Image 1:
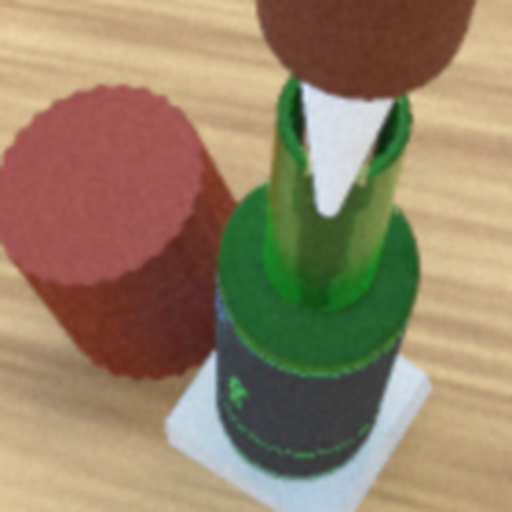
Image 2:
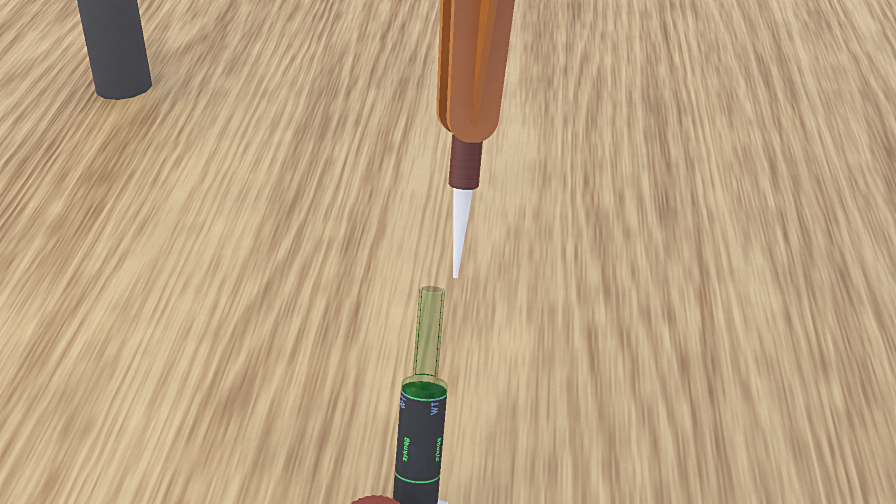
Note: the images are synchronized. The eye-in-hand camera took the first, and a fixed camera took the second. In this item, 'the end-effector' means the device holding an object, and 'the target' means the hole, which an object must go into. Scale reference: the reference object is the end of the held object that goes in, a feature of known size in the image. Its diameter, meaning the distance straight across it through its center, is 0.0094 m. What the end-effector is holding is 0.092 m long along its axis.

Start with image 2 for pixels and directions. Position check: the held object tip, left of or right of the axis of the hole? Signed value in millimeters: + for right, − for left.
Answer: 11
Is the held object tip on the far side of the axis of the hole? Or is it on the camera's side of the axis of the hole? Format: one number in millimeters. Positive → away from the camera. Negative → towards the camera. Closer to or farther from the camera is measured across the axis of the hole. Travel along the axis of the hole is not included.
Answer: 1
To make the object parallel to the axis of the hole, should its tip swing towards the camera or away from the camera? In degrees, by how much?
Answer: 0 degrees
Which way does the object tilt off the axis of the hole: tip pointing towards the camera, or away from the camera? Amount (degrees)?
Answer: 0 degrees
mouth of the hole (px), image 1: (344, 114)
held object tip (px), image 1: (328, 204)
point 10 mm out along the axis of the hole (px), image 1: (351, 74)
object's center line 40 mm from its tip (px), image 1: (357, 30)
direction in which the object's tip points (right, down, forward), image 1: [0.00, 0.50, 0.87]
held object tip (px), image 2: (455, 277)
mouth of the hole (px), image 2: (432, 289)
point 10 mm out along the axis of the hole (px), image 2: (433, 269)
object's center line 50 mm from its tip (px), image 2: (464, 175)
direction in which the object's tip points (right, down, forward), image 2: [-0.08, 0.96, 0.27]
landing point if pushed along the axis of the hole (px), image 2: (454, 290)
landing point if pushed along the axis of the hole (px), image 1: (324, 227)
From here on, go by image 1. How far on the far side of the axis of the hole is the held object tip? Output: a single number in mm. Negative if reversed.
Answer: -11
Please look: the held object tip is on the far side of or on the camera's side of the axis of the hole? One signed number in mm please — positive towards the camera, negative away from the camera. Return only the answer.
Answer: 11
